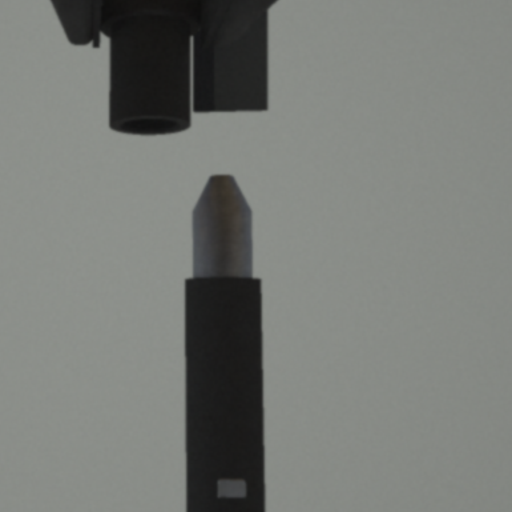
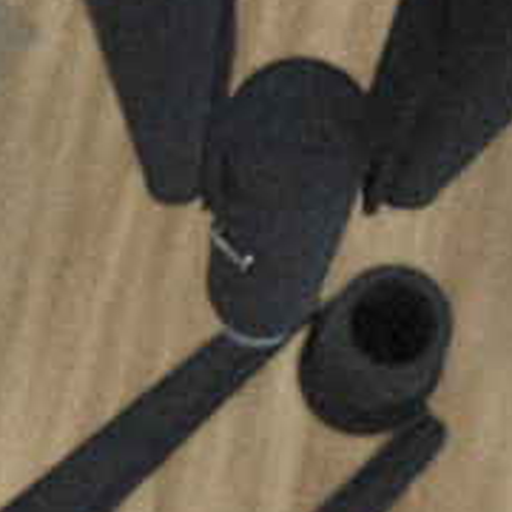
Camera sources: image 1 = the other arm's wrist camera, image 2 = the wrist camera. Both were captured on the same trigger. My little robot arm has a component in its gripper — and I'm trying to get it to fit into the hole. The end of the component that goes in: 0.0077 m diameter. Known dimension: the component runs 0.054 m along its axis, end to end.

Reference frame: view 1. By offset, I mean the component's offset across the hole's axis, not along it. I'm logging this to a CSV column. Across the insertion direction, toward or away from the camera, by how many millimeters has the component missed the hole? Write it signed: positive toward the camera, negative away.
10
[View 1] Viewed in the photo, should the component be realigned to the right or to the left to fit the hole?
Left
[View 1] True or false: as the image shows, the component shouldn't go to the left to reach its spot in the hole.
False
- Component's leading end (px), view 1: (221, 176)
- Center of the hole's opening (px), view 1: (150, 125)
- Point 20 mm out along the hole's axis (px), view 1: (150, 264)
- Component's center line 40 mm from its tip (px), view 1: (225, 491)
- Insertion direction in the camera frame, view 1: [0.01, -0.99, 0.12]
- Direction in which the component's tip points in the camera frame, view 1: [0.01, -0.99, 0.13]
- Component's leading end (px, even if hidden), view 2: (255, 315)
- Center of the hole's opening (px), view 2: (392, 323)
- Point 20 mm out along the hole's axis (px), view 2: (421, 274)
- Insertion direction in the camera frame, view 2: [0.03, 0.07, 1.00]
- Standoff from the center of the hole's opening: 9 mm
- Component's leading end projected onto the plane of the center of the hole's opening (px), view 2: (249, 335)
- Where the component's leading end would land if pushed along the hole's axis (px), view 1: (220, 107)
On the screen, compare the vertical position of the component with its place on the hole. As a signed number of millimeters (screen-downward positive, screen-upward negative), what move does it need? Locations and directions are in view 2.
-1 mm
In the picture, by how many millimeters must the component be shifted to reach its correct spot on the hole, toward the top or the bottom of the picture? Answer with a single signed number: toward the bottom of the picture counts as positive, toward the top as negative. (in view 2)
-1 mm
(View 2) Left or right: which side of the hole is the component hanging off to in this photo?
left
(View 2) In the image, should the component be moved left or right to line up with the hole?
Right
